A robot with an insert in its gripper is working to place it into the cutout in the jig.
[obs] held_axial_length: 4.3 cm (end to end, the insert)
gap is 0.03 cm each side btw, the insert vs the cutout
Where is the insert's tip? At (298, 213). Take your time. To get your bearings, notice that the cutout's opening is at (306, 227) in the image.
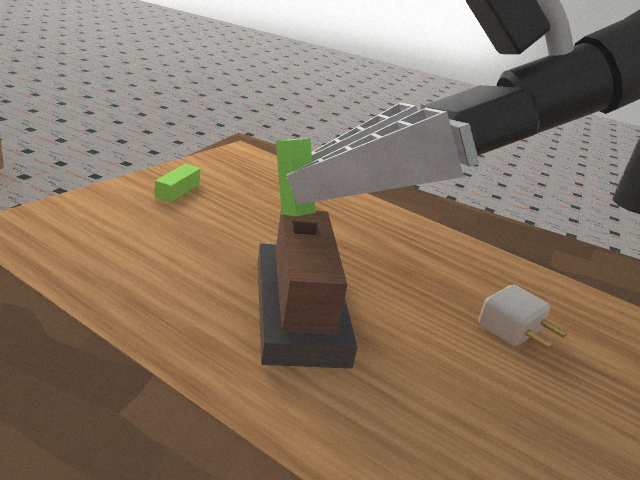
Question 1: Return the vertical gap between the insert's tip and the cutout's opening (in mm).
8.1

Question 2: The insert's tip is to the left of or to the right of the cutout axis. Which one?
Left

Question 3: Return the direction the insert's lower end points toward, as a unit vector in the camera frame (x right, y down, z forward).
[0.07, 0.98, 0.20]

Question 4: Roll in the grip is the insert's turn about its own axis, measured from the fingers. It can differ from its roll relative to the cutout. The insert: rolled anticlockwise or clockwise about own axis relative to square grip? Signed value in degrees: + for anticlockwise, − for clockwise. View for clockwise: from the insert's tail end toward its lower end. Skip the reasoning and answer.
31

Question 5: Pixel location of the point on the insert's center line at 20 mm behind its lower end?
(296, 179)

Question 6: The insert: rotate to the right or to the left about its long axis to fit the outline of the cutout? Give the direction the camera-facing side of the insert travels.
Left

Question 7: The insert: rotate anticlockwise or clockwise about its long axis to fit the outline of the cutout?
Clockwise

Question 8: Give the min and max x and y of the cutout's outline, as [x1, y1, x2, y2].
[293, 220, 320, 235]

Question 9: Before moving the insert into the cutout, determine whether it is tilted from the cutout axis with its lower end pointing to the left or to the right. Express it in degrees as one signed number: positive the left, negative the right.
-13

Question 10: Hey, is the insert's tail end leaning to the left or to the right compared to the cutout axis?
Left

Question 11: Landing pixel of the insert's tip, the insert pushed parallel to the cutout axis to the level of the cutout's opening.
(296, 225)

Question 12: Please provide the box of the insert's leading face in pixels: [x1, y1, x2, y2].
[281, 210, 315, 216]

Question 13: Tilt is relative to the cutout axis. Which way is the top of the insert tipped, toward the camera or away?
away

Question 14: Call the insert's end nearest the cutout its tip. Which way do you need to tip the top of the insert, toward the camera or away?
toward
